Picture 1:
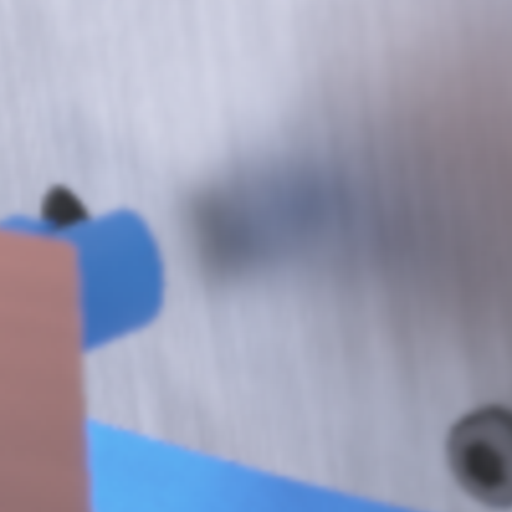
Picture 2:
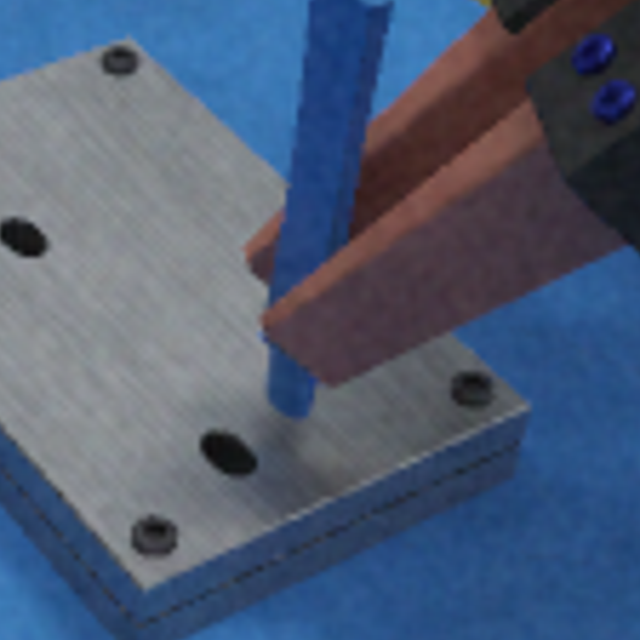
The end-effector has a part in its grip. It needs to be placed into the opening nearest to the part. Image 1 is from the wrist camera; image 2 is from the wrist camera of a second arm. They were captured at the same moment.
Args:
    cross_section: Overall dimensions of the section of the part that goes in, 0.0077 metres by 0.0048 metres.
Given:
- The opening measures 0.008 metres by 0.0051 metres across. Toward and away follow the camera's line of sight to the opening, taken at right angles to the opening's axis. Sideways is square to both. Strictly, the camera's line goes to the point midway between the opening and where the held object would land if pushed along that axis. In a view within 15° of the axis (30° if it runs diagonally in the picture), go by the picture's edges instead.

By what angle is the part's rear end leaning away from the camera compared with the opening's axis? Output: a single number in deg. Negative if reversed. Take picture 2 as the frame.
0
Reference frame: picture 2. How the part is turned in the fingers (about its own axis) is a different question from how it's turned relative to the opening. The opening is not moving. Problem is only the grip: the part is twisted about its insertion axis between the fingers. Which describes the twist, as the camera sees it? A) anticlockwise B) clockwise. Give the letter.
A
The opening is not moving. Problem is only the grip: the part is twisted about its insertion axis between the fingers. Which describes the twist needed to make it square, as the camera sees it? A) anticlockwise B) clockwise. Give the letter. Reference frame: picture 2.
B
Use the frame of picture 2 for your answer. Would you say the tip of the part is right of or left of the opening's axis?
right
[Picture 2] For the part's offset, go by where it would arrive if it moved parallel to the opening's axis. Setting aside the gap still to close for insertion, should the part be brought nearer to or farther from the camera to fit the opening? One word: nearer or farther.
nearer
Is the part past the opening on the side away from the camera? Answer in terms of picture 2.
Yes
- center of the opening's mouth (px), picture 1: (71, 249)
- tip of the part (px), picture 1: (137, 266)
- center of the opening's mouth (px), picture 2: (228, 453)
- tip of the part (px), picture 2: (287, 400)
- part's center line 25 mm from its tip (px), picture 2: (311, 246)
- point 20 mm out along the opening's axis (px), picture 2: (244, 333)
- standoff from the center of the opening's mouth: 3 mm
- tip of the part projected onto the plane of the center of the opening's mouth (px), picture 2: (284, 417)
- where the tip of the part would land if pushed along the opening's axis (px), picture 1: (174, 250)
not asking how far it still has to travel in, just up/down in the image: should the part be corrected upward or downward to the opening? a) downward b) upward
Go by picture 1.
b
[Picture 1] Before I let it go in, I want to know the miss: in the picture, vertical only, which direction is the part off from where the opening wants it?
Down
